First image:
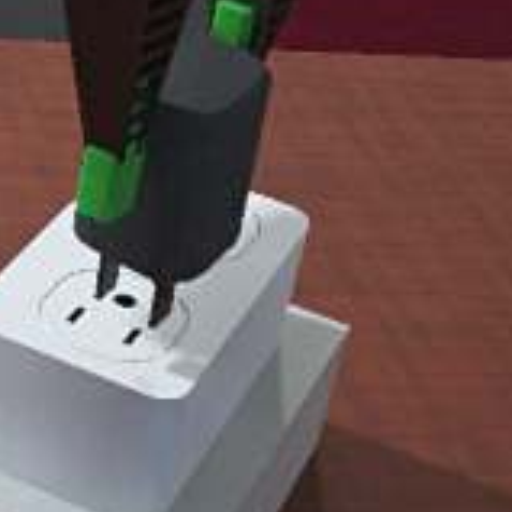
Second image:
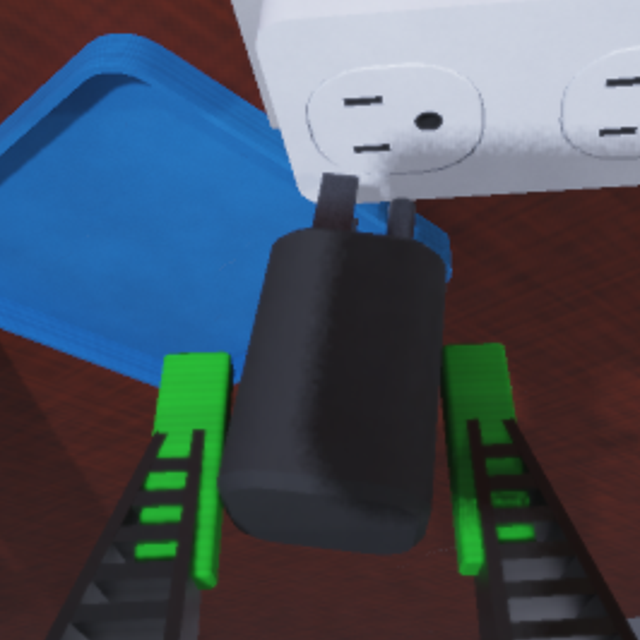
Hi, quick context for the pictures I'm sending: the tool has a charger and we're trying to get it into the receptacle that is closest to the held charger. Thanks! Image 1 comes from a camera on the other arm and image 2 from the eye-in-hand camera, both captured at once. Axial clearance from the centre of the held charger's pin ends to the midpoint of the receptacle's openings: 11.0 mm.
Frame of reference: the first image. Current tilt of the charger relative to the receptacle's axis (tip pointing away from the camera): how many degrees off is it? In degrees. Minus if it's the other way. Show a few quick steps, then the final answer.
If it were straight, the charger would be seen about 57° from end-on
It's seen about 51° from end-on
Its rear end leans 57 - 51 = 6° toward the camera, so its tip points away from the camera
=> 6
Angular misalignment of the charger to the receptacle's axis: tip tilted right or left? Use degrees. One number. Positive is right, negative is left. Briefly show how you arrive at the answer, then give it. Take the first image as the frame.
Tip at (145, 294)
50 mm back along its center line: (181, 83)
If it were straight, that would be at (190, 70)
The difference has a component of 7.0 px left
At about 5.49 px/mm, that's 7.0 / 5.49 = 1.3 mm
Its rear end leans asin(1.3 / 50) = 1° that way, so its tip points right
=> 1
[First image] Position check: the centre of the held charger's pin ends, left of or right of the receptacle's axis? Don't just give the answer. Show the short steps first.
Tip at (145, 294), receptacle at (113, 313)
Gap along the axis ≈ 11.0 mm
Pushed straight in, it lands at (136, 339)
Its miss has a component of 27.3 px right
Scale that way ≈ 4.89 px/mm
Offset = 27.3 / 4.89 = 5.6 mm
=> right
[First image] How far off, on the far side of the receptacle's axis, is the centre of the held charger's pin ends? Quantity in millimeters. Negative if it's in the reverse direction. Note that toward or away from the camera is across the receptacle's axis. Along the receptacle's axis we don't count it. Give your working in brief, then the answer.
The first image: tip at (145, 294), receptacle at (113, 313)
The second image: tip at (370, 200), receptacle at (396, 123)
Let g be the gap along the axis, d the offset away from the first image's camera, and s the offset to the right in the first image
s ≈ 5.6 mm
In the first image it looks 4.9 mm out along the axis: 0.83 g + 0.56 d - 0.01 s = 4.9
In the second image it looks -4.8 mm across the axis (right is positive): 0.92 d + 0.38 s = -4.8
Solving: g = 11.1 mm, d = -7.5 mm
=> -7.5
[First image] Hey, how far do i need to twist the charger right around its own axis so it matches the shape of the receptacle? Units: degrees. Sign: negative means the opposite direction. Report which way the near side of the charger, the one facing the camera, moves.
8
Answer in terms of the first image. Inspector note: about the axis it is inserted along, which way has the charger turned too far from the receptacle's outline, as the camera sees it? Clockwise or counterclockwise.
clockwise
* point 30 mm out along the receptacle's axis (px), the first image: (137, 189)
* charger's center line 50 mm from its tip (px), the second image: (326, 495)
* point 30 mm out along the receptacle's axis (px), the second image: (397, 266)
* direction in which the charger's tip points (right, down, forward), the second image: [0.10, -0.74, 0.66]
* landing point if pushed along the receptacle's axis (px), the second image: (370, 152)
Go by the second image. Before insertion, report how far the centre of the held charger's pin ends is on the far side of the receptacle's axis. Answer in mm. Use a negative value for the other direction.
8.1
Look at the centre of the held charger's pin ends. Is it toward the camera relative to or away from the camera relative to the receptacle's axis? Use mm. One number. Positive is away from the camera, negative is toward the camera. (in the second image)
8.1
